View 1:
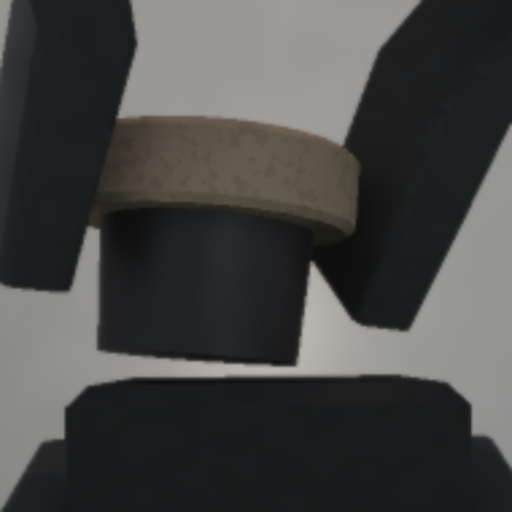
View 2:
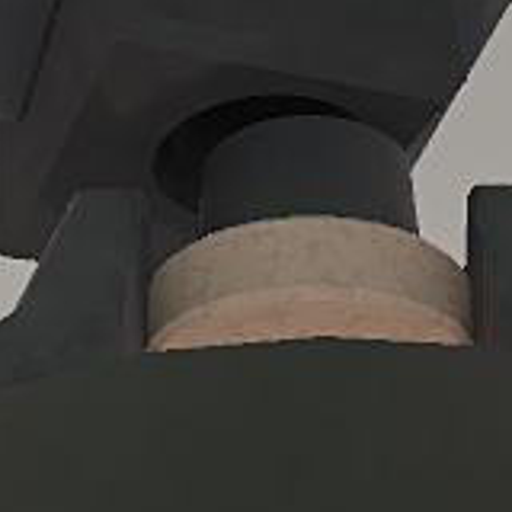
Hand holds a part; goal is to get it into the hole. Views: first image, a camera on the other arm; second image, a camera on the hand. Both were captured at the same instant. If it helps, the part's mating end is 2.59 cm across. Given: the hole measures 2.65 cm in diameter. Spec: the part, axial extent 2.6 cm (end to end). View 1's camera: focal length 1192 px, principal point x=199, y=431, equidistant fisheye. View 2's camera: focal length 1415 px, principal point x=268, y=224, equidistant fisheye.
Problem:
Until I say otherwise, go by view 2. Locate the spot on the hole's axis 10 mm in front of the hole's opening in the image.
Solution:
x=272, y=233
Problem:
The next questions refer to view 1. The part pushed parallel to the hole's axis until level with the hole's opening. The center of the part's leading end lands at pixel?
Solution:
x=197, y=381
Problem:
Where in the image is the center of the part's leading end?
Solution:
x=197, y=357
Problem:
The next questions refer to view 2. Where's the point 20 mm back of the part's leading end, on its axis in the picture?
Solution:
x=309, y=327
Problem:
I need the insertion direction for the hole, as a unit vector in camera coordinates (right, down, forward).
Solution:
[-0.10, -0.84, 0.53]
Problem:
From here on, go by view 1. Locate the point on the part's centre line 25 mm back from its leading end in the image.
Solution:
x=212, y=156
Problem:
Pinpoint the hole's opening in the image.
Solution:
x=232, y=380
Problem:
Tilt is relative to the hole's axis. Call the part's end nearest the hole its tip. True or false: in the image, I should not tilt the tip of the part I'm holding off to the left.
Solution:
True
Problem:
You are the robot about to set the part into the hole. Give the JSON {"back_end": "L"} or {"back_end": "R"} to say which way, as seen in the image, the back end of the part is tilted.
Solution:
{"back_end": "R"}
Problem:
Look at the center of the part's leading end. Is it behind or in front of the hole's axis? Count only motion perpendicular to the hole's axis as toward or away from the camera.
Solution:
In front
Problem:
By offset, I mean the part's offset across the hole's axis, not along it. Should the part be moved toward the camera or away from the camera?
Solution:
away from the camera
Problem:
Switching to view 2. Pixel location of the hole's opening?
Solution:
x=263, y=162
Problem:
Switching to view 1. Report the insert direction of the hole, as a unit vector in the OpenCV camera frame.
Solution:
[0.01, 1.00, 0.06]
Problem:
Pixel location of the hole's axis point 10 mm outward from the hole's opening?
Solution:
x=231, y=299
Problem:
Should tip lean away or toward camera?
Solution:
away
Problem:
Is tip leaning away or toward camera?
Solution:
toward
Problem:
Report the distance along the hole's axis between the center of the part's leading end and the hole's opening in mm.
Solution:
2.9 mm
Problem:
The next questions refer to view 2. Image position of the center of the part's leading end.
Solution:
x=307, y=176
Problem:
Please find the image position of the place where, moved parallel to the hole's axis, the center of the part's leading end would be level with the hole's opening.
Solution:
x=304, y=156
